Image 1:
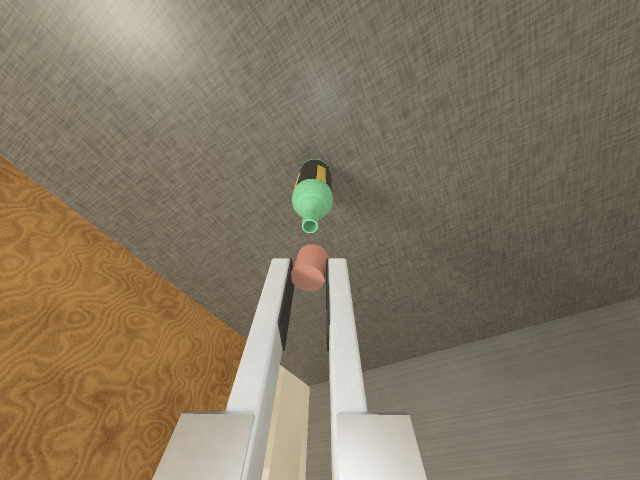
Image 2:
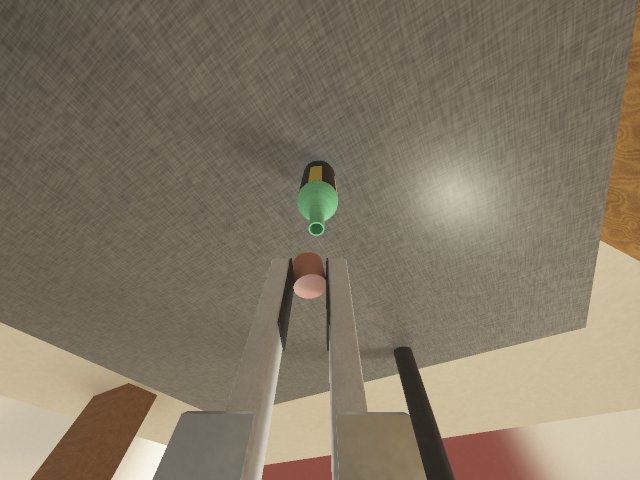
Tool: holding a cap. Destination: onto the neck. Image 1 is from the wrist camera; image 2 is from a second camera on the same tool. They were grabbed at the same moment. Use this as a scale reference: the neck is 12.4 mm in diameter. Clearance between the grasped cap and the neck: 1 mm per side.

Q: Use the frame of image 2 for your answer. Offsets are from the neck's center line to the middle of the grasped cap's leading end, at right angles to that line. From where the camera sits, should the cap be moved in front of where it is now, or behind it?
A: in front
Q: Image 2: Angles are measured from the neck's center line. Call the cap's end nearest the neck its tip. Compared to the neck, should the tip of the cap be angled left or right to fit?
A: Right.
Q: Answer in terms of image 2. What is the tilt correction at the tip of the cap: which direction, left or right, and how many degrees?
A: Right, 8.3°
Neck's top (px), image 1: (309, 226)
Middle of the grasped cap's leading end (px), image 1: (313, 256)
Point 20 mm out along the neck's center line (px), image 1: (308, 241)
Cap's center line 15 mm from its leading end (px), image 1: (308, 273)
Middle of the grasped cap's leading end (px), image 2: (307, 264)
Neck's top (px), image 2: (316, 229)
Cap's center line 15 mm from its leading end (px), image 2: (309, 281)
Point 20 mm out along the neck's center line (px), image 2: (315, 243)
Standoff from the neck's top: 39.8 mm
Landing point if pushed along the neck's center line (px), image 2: (310, 230)
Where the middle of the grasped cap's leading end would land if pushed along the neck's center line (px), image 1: (315, 224)
